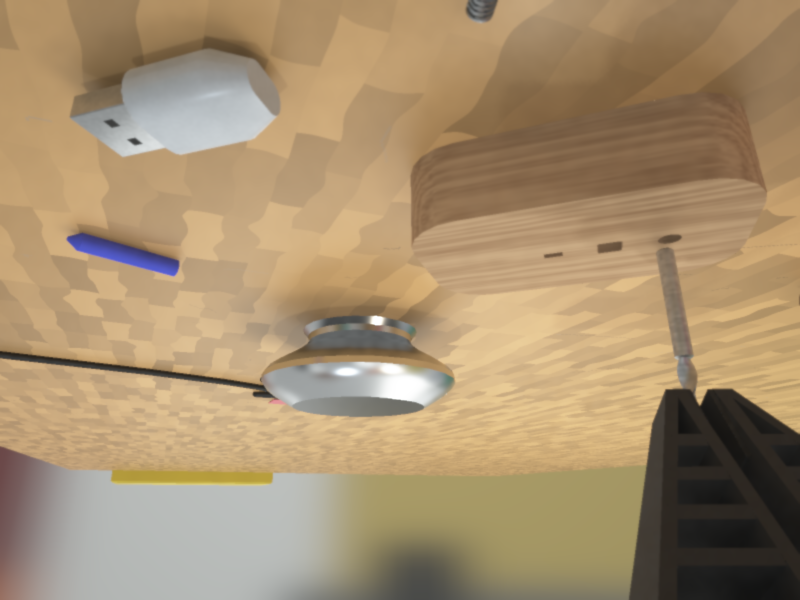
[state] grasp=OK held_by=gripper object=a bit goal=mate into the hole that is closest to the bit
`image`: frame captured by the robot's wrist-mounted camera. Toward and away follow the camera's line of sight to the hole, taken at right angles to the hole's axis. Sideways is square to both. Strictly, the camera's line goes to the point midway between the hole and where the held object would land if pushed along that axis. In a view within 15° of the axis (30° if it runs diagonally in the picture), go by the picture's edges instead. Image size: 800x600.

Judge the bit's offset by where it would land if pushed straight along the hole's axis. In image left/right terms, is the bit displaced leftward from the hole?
Yes
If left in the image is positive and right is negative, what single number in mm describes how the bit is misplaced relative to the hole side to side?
+1.3 mm
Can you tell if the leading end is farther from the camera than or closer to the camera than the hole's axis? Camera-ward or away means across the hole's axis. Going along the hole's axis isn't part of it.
farther
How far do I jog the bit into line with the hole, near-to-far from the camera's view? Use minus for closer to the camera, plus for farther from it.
-2.5 mm
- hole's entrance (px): (669, 239)
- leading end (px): (664, 250)
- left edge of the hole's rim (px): (658, 241)
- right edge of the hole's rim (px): (681, 236)
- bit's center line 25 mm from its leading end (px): (687, 372)
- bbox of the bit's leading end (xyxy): [655, 246, 673, 253]
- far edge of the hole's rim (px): (670, 243)
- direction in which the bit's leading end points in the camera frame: [0.00, -0.94, 0.35]
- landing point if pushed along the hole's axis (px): (663, 245)
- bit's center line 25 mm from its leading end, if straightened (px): (687, 372)
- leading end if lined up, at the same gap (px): (670, 244)
